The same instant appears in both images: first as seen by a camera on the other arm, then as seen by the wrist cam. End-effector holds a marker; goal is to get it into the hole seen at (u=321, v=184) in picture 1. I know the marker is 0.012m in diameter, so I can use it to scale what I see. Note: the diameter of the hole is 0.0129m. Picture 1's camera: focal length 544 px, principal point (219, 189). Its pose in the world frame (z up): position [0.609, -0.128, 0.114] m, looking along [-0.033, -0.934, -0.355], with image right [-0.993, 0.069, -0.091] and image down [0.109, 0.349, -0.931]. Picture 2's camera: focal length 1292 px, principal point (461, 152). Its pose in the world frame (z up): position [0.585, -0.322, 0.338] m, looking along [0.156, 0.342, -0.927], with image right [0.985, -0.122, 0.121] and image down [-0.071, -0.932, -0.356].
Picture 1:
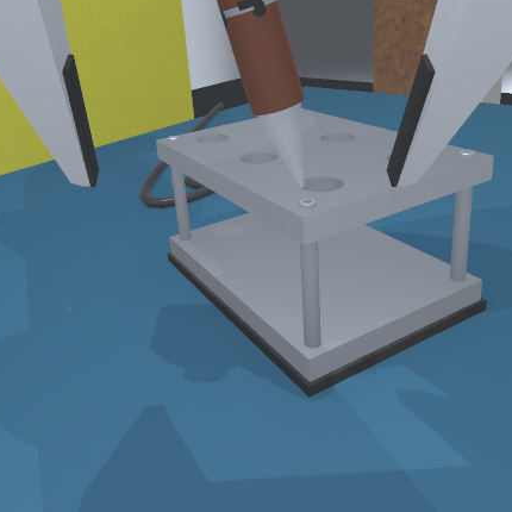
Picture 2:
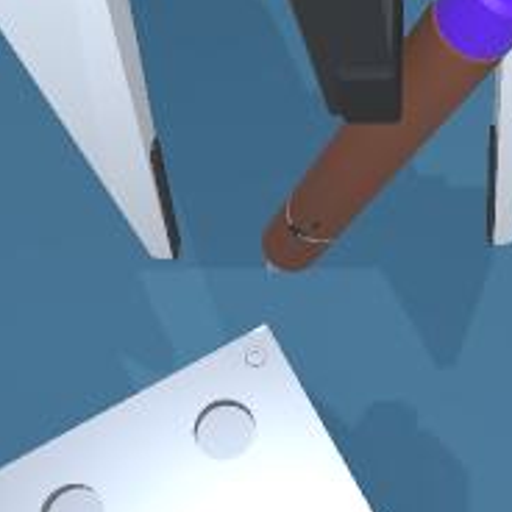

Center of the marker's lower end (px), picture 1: (302, 186)
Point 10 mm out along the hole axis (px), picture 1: (320, 151)
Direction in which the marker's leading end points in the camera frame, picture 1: [0.31, 0.89, 0.33]
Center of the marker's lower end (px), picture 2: (270, 269)
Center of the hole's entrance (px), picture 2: (224, 429)
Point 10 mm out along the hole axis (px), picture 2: (222, 422)
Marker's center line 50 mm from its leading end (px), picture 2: (329, 197)
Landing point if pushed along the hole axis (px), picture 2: (270, 284)
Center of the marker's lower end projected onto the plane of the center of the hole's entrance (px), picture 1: (304, 233)
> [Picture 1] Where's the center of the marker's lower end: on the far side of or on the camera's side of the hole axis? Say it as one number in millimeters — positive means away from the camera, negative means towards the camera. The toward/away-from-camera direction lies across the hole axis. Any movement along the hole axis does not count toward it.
-33
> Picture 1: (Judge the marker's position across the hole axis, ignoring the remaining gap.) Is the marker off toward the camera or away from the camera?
toward the camera
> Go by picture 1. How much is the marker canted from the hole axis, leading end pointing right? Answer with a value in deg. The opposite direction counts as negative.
+13
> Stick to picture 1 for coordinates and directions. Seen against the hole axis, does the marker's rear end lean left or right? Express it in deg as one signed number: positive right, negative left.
-13
